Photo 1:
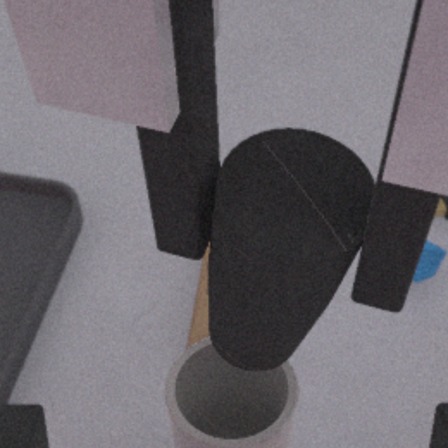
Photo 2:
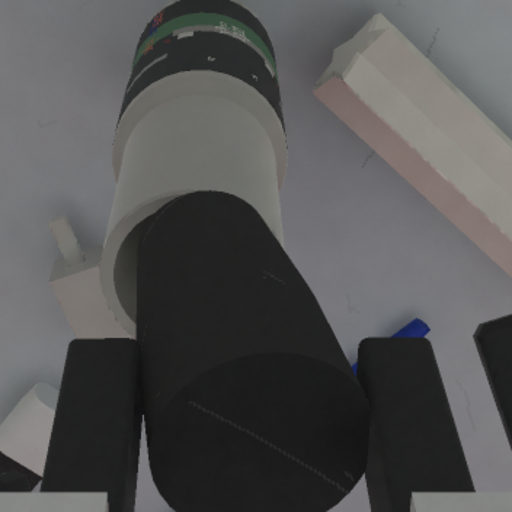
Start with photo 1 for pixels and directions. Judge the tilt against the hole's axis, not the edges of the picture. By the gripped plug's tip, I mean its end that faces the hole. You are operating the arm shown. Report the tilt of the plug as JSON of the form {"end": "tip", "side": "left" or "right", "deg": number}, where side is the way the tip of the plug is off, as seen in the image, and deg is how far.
{"end": "tip", "side": "left", "deg": 7}
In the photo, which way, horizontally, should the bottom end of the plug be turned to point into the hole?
Right
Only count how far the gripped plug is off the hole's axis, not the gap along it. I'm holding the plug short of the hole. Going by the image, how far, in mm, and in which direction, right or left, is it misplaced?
4.4 mm, right
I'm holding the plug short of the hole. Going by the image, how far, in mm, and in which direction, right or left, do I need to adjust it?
4.4 mm, left
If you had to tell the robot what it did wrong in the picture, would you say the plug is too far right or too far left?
I'd say it's too far right.
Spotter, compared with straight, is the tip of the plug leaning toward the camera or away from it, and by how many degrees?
Away from the camera, 6°
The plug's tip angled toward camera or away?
away
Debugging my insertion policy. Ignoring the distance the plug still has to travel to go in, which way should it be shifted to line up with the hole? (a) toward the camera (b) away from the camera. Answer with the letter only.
a
